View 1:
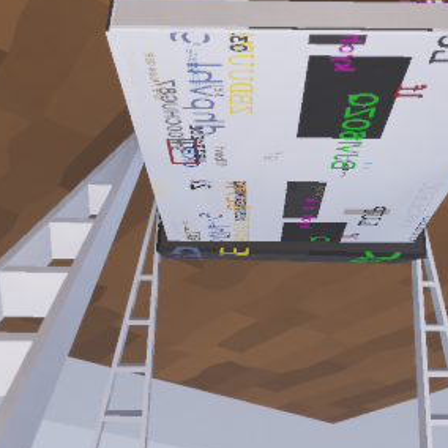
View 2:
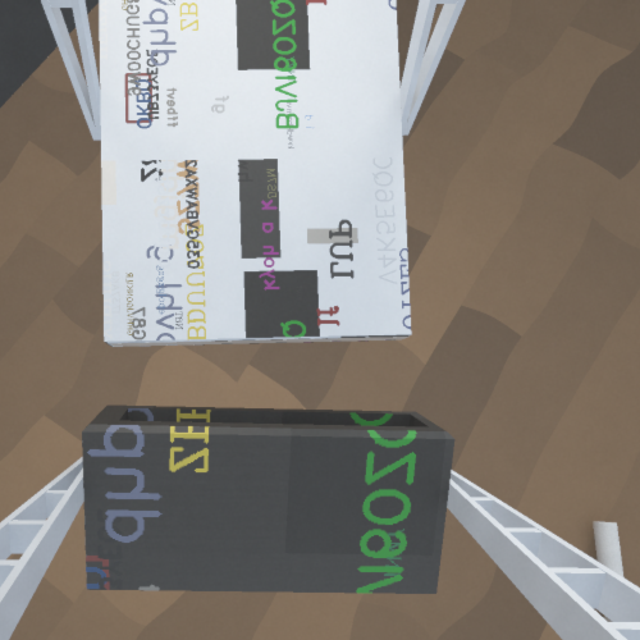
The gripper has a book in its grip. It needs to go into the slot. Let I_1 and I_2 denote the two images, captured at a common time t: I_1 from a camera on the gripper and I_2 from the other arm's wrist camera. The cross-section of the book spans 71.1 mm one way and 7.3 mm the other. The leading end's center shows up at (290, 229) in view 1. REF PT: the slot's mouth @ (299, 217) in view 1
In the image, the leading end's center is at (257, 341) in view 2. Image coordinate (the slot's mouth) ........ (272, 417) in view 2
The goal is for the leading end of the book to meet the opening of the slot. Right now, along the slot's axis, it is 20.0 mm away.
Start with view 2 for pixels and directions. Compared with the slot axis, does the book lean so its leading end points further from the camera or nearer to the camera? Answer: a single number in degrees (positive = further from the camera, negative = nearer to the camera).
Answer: -13.7

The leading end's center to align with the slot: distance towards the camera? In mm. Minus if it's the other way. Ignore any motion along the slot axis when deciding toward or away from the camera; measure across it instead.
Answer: -6.2

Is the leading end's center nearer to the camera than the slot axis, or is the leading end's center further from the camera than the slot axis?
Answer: Nearer

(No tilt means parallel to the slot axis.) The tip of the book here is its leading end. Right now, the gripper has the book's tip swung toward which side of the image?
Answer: Right

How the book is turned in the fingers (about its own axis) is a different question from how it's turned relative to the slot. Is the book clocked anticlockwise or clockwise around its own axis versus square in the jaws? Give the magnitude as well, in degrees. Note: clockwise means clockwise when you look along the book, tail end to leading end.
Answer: Anticlockwise, 0.6°
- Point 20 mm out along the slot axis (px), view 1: (307, 210)
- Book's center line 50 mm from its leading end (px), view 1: (305, 153)
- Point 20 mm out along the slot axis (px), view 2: (276, 339)
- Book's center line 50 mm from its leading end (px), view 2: (251, 137)
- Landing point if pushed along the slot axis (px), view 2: (254, 422)
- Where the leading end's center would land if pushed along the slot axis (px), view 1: (283, 235)

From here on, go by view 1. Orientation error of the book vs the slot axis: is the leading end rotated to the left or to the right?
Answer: Right
